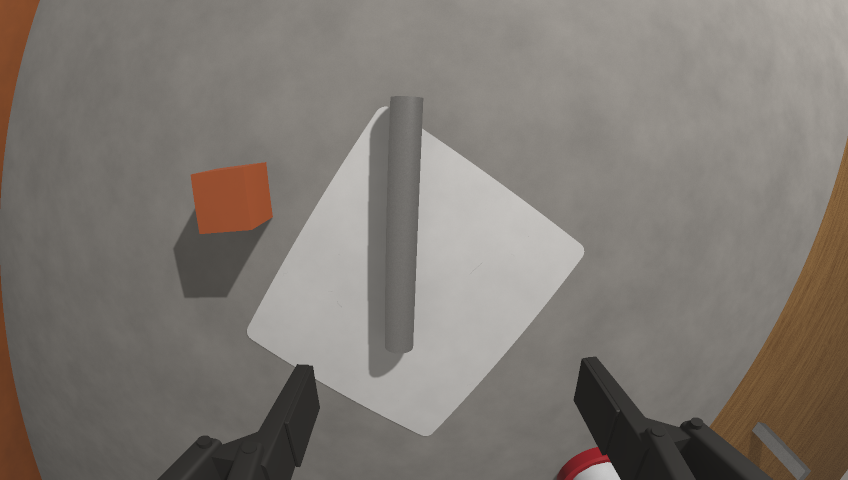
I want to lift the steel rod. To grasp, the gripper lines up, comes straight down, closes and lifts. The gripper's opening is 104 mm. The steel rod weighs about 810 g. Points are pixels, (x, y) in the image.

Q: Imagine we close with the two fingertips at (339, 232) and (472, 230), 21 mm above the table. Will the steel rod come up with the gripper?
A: No.
